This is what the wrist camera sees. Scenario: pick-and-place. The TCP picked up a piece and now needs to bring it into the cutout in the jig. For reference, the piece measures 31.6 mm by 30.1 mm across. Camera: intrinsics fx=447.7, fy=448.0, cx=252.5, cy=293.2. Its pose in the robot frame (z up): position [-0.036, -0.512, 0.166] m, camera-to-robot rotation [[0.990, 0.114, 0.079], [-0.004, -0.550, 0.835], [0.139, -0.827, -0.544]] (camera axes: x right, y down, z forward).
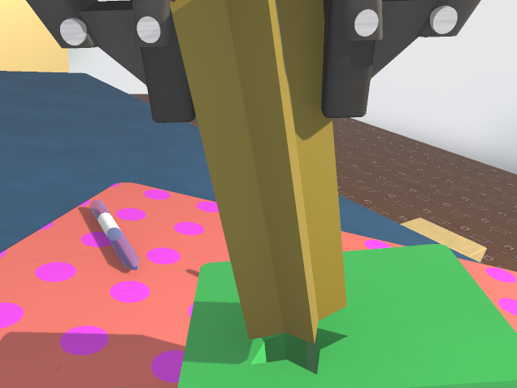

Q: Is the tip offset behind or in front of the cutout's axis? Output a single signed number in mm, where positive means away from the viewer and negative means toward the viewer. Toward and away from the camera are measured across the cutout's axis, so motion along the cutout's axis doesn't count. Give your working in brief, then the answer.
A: Tip at (292, 316), cutout at (293, 339)
Gap along the axis ≈ 7.3 mm
Pushed straight in, it lands at (294, 335)
Its miss has a component of 4.9 px away from the viewer
Scale that way ≈ 2.02 px/mm
Offset = 4.9 / 2.02 = 2.4 mm
=> +2.4

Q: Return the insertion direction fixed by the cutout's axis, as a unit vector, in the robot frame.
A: [0.23, 0.00, -0.97]

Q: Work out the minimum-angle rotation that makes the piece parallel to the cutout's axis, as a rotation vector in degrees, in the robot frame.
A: [0, 5, 0]

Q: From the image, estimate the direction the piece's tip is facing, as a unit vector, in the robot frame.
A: [0.31, 0.00, -0.95]

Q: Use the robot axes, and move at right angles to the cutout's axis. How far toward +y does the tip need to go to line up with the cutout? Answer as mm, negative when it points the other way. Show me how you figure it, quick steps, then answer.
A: Move to the right ≈ -0.1 mm, along [0.97, -0.05, 0.23]
Move away from the viewer ≈ -2.5 mm, along [0.04, 1.00, 0.01]
y: -0.1 × -0.05 + -2.5 × 1.0 = -2.5 mm
=> -2.5

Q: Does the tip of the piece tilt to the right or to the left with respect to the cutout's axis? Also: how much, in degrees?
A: Right, 5 degrees

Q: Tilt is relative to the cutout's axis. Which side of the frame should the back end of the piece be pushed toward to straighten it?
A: Right
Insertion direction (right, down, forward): [0.09, 0.83, 0.55]
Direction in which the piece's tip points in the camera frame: [0.18, 0.82, 0.54]
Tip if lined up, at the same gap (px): (292, 321)
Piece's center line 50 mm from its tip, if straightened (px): (284, 153)
